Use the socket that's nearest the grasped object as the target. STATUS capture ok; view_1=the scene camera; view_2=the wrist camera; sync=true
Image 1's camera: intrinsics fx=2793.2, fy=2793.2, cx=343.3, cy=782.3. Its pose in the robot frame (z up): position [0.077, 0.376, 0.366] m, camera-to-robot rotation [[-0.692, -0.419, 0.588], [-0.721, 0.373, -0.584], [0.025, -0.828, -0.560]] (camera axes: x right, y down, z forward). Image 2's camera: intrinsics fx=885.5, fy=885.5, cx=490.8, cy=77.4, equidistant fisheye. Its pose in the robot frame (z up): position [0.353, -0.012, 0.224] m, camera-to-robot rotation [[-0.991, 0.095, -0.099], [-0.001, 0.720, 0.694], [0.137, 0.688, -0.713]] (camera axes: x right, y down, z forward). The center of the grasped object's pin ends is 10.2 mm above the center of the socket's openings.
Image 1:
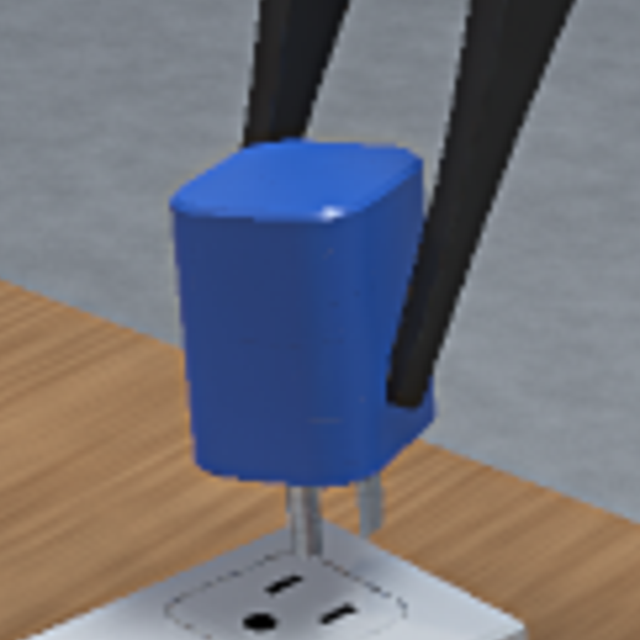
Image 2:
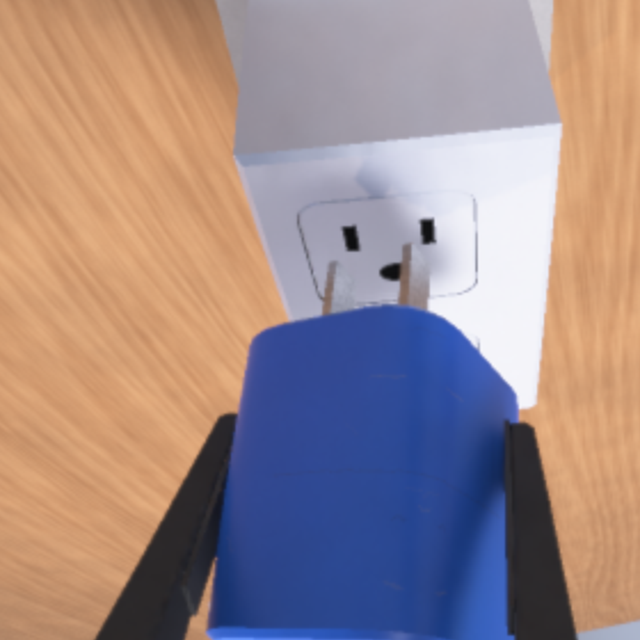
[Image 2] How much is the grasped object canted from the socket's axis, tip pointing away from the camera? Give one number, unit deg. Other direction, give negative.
0
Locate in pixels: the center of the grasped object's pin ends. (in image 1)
[323, 540]
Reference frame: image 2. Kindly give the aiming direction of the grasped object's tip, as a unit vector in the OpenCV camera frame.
[0.00, -0.69, 0.73]
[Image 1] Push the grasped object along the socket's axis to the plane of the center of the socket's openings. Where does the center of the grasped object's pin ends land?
[322, 595]
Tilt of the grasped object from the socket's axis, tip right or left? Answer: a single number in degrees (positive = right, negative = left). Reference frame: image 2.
+8
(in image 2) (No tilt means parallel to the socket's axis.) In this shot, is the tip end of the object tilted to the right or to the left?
It's tilted to the right.
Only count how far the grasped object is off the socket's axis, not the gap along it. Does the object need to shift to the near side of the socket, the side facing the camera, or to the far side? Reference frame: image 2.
far
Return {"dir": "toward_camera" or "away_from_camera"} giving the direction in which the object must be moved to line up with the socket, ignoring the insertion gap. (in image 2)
{"dir": "away_from_camera"}
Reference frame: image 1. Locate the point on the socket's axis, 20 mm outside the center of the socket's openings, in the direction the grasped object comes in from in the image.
[288, 499]
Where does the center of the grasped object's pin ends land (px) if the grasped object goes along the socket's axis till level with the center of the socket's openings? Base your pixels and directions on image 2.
[390, 227]
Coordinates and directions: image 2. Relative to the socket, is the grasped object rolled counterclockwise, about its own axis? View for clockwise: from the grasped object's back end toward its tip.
yes
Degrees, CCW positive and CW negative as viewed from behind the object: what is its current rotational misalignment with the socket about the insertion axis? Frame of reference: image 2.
23°
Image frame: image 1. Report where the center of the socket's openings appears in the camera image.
[287, 609]
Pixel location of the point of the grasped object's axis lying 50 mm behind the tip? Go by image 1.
[301, 235]
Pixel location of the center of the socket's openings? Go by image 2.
[392, 252]
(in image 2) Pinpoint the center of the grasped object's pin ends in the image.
[395, 279]
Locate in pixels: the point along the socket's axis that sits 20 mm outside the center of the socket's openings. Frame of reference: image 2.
[401, 356]
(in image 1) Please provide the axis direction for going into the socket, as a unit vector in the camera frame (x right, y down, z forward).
[-0.02, 0.83, 0.56]
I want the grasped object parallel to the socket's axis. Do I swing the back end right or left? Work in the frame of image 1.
right
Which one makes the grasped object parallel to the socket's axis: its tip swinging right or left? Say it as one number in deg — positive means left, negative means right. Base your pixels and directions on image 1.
+5
